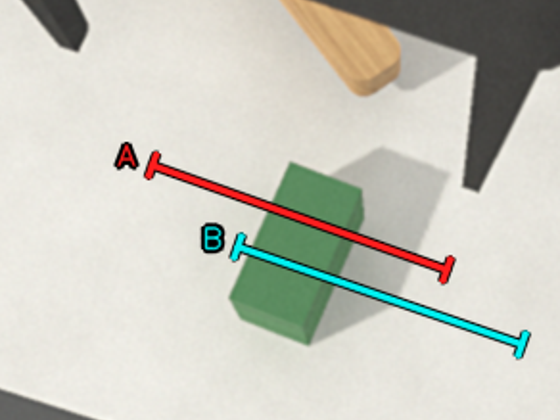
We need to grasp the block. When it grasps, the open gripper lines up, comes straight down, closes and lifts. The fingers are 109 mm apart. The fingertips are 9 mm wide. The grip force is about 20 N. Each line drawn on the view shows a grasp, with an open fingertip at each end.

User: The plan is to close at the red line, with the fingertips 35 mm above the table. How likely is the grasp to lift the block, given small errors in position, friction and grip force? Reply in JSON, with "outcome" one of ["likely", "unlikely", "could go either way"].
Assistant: {"outcome": "unlikely"}
